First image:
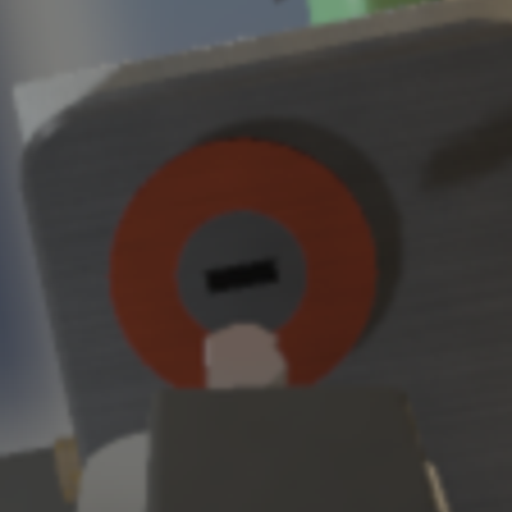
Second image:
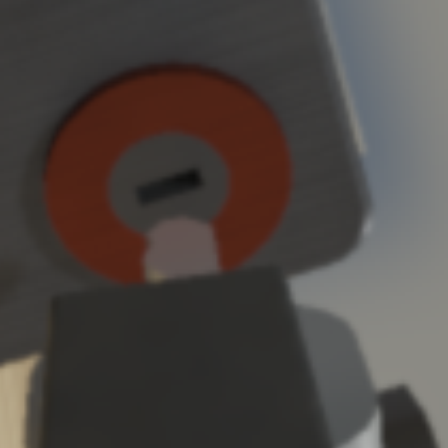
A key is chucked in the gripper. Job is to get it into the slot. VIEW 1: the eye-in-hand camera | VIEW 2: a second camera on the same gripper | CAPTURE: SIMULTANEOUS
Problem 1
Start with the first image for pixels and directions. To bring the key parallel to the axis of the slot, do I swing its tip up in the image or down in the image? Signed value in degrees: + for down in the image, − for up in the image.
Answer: 10
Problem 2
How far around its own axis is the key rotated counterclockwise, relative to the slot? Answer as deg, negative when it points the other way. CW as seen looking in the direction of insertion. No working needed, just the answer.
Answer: -11
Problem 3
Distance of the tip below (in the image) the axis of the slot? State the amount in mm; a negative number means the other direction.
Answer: 3.2
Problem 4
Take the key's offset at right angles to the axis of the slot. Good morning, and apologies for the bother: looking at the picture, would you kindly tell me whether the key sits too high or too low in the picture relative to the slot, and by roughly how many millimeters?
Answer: Too low, by 3.2 mm
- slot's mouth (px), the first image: (241, 276)
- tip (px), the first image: (244, 336)
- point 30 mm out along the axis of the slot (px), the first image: (240, 339)
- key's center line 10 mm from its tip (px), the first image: (247, 380)
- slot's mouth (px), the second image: (168, 186)
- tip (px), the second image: (175, 229)
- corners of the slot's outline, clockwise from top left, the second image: (132, 187), (197, 166), (204, 186), (140, 206)
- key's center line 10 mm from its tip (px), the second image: (180, 269)
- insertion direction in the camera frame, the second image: [-0.04, -0.60, 0.80]
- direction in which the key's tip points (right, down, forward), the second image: [0.02, -0.46, 0.89]
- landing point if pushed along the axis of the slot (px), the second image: (162, 161)
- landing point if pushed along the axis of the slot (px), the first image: (244, 308)
